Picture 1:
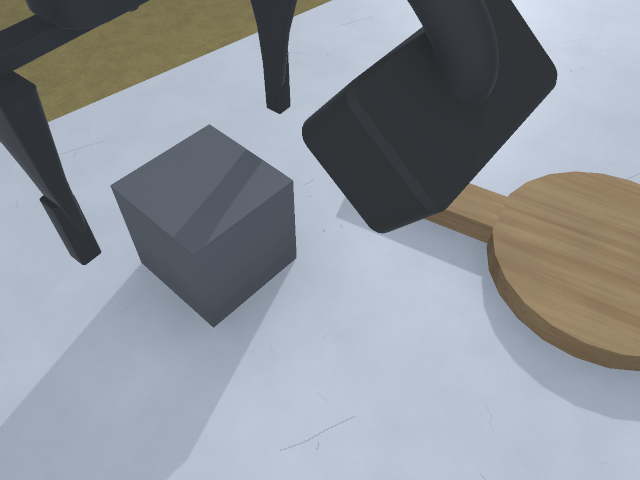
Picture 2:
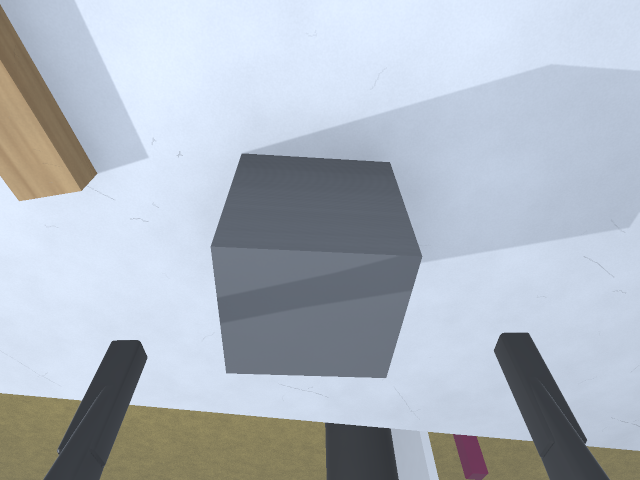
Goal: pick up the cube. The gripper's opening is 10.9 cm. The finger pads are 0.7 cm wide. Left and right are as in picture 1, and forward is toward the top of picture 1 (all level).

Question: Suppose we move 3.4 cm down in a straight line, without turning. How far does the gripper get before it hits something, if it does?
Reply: All the way
